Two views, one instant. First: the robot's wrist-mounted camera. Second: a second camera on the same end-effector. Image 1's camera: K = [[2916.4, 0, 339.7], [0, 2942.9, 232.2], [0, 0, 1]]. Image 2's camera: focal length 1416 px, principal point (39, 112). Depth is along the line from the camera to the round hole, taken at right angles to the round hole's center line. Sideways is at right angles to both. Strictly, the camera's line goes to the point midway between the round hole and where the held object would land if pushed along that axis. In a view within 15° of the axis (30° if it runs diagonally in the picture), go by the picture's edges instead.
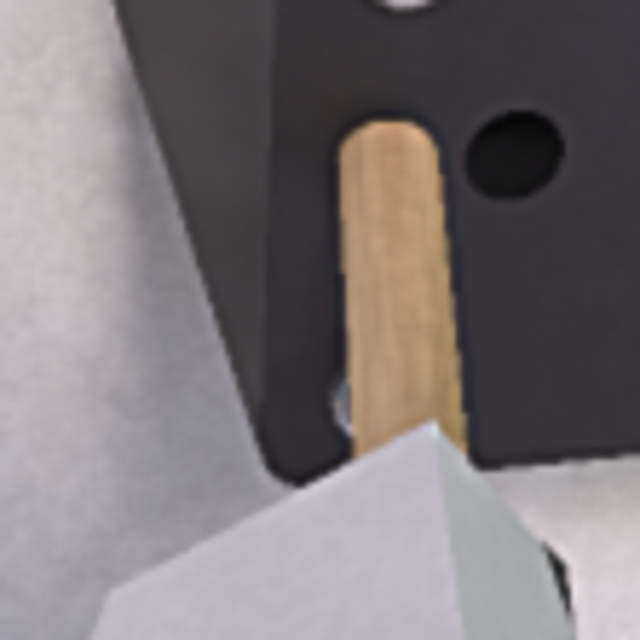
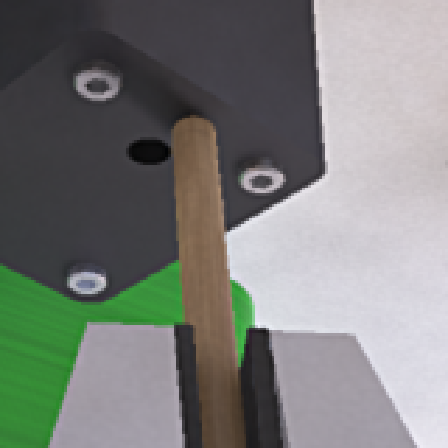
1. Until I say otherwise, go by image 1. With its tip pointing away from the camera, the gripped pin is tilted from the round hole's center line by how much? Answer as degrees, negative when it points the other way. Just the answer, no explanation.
-1

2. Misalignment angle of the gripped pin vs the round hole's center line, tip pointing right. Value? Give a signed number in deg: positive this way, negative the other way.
+12

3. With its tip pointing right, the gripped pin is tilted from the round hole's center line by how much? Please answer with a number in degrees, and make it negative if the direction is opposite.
+12

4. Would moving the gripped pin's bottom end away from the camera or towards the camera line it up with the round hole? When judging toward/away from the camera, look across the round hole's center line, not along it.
Away

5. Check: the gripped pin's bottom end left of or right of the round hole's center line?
Left

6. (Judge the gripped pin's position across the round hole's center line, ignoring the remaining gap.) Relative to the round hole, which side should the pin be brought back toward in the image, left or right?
Right

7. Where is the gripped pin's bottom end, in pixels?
(388, 161)

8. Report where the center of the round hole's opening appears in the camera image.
(514, 156)

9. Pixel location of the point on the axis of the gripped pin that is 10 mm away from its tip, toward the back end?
(399, 309)

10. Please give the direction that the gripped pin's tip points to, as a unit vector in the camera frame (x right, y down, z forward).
[-0.03, -0.62, 0.79]

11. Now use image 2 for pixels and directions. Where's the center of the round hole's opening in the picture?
(149, 151)

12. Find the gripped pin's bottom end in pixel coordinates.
(193, 133)

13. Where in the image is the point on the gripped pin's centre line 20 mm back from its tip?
(205, 277)

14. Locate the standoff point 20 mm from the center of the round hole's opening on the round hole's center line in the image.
(145, 320)

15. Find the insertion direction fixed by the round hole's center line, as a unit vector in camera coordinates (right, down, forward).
[0.07, -0.78, 0.63]

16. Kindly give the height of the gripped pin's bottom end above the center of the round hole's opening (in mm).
0.6

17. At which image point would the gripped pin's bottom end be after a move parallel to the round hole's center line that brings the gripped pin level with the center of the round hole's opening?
(193, 128)

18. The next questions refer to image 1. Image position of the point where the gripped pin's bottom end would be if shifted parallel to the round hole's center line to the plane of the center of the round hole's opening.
(385, 154)
